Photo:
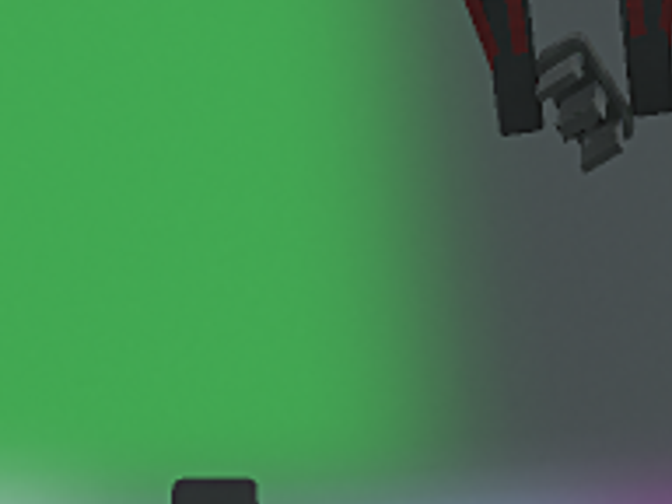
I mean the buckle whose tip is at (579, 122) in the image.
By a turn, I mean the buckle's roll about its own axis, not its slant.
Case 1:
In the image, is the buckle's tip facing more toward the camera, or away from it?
Toward

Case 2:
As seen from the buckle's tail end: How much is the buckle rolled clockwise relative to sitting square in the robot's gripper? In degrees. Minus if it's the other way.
24
